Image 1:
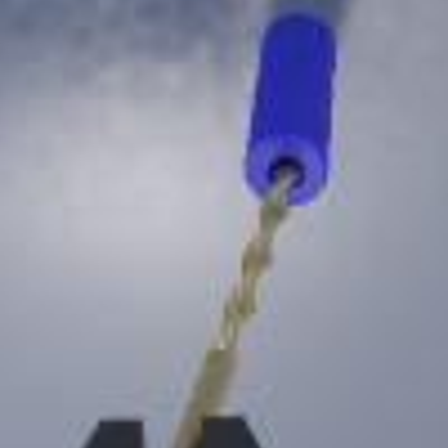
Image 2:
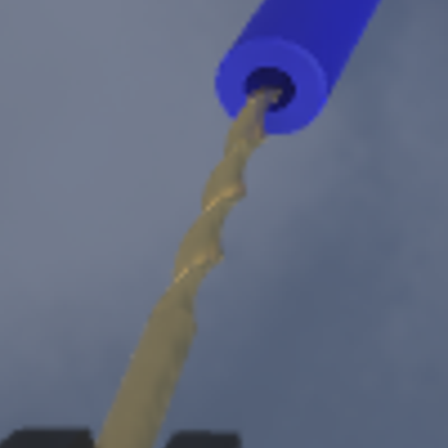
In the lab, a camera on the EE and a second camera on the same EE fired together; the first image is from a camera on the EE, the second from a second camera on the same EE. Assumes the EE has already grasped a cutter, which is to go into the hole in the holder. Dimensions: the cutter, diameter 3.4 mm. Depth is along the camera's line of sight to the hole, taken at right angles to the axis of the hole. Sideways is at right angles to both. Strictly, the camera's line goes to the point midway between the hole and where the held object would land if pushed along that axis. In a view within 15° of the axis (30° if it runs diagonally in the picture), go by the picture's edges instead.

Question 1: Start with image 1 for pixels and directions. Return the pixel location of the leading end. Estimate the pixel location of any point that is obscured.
(288, 173)
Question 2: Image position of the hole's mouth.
(285, 173)
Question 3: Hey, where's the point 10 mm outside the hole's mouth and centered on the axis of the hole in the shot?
(281, 220)
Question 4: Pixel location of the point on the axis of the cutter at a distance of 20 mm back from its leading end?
(249, 281)
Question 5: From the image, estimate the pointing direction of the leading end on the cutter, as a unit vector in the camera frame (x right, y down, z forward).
[0.24, -0.75, 0.62]
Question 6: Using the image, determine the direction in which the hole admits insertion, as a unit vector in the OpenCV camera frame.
[0.08, -0.71, 0.70]
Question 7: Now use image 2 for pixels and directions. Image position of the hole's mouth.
(269, 89)
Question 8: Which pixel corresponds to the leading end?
(264, 95)
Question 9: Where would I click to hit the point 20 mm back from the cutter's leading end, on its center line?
(213, 222)
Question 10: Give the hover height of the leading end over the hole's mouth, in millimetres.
0
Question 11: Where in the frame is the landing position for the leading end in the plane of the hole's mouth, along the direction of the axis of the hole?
(266, 92)
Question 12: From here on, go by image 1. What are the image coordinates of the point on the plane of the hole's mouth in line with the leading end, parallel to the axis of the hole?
(289, 171)
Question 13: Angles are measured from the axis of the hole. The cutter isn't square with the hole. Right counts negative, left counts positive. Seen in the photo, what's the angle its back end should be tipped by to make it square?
-9°
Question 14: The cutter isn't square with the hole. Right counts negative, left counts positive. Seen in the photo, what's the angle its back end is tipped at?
9°
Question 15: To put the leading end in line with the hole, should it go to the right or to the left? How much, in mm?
0 mm
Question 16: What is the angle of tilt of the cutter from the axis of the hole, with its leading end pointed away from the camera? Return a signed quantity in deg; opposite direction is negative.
-6
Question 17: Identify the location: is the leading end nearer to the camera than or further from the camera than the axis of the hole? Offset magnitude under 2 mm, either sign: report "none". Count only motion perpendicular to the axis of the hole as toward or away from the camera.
none
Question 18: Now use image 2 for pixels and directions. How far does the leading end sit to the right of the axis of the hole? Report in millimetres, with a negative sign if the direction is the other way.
0
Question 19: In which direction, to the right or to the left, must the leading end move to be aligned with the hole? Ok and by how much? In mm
0 mm
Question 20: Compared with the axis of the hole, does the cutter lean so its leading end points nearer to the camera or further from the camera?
further
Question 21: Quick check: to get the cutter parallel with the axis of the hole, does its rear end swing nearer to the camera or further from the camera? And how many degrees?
9° further
